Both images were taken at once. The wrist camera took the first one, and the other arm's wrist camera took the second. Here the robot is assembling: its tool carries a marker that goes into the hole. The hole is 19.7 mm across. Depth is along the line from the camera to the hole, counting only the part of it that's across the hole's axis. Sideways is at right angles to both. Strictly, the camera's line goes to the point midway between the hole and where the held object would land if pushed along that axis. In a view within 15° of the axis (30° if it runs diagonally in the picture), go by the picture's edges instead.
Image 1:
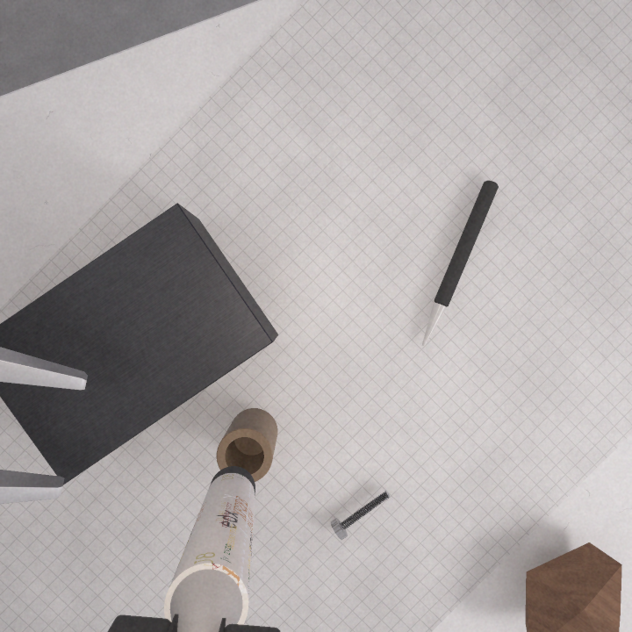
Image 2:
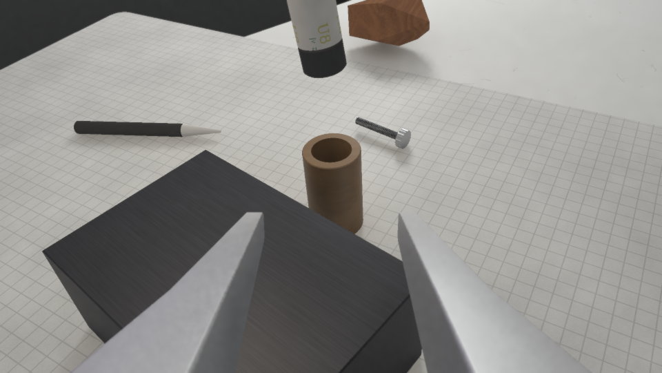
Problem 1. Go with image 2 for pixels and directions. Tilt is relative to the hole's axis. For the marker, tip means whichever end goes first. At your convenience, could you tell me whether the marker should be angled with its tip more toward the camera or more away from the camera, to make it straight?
Away
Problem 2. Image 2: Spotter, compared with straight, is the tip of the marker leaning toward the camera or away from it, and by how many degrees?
Toward the camera, 3°
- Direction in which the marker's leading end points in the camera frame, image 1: [-0.10, 0.07, 0.99]
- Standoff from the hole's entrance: 42.9 mm
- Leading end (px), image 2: (325, 68)
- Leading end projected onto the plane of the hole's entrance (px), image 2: (331, 149)
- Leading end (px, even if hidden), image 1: (233, 488)
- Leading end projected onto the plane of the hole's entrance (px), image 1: (245, 456)
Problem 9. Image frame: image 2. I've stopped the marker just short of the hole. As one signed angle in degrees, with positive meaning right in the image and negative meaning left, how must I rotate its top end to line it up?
7°
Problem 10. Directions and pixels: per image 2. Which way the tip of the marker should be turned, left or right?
It should be turned to the left.
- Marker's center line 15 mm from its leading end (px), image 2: (318, 35)
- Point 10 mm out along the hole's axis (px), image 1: (242, 462)
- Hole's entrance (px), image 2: (331, 149)
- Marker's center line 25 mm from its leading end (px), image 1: (228, 506)
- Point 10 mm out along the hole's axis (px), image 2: (330, 132)
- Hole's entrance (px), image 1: (244, 456)
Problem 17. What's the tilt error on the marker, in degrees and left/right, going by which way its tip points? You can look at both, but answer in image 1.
2° left
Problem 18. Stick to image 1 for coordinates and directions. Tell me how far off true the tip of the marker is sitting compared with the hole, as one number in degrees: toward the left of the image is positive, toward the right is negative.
2°
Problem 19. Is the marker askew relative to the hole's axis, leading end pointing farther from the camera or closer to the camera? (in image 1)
Farther
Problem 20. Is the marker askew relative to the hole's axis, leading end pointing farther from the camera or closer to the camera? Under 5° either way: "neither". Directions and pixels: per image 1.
Farther
